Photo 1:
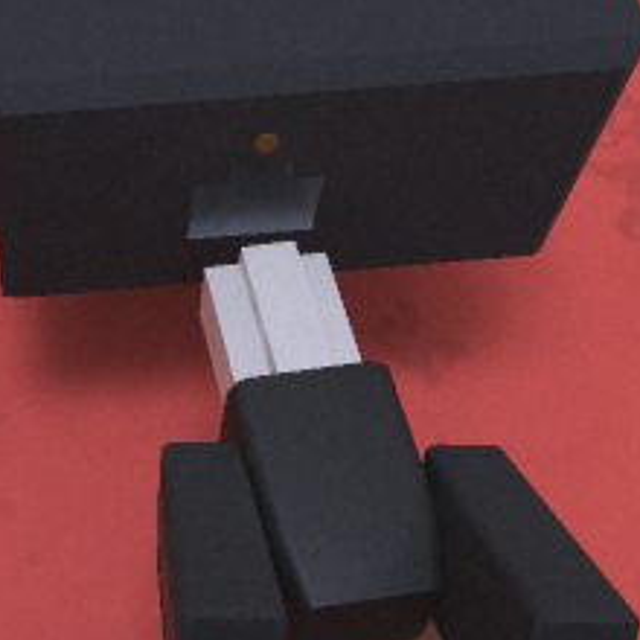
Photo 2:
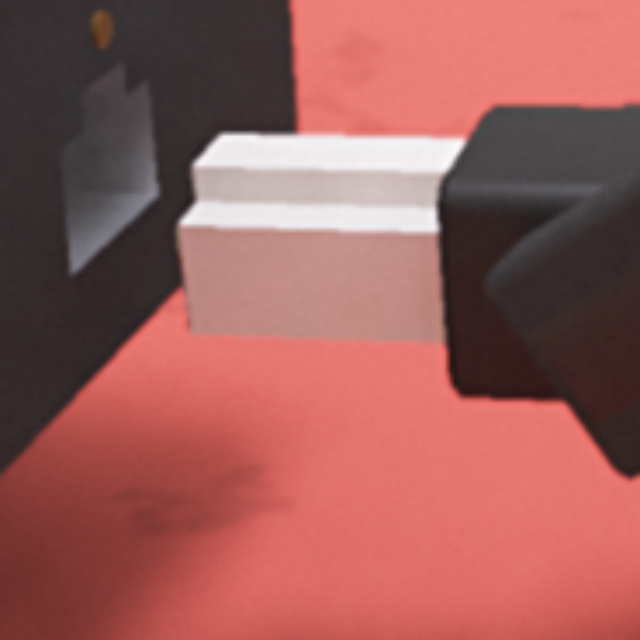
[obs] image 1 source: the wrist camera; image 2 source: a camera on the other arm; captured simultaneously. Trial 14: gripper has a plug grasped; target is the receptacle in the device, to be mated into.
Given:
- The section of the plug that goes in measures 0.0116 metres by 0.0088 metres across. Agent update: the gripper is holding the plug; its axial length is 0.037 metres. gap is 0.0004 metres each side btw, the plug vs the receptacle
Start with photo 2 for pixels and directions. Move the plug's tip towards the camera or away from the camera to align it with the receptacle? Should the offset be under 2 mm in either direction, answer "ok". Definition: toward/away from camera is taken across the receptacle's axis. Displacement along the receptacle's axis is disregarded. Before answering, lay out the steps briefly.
Photo 2: leading end at (213, 240), receptacle at (111, 174)
Photo 1: leading end at (260, 281), receptacle at (254, 208)
Let g be the gap along the axis, d the offset away from photo 2's camera, and s the offset downward in photo 2
s ≈ 3.2 mm
In photo 2 it looks 6.1 mm out along the axis: 0.92 g + 0.4 d = 6.1
In photo 1 it looks -0.9 mm across the axis (right is positive): 0.79 d - 0.62 s = -0.9
Solving: g = 6.0 mm, d = 1.4 mm
So: ok

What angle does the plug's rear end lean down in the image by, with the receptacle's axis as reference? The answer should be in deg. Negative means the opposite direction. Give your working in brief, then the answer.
Leading end at (213, 240)
10 mm back along its center line: (382, 245)
If it were straight, that would be at (379, 255)
The difference has a component of 10.0 px up in the image
At about 17.75 px/mm, that's 10.0 / 17.75 = 0.6 mm
Its rear end leans asin(0.6 / 10) = 3° that way, so its leading end points down in the image
So: -3
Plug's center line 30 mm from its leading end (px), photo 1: (341, 554)
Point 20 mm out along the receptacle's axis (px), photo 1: (290, 382)
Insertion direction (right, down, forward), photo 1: [-0.10, -0.89, 0.45]
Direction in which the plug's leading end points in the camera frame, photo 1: [-0.16, -0.87, 0.47]
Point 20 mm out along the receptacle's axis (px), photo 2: (445, 202)
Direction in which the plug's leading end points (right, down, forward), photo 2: [-0.98, -0.03, 0.21]
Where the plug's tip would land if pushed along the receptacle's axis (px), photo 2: (116, 231)
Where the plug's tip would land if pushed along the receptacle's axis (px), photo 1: (250, 233)
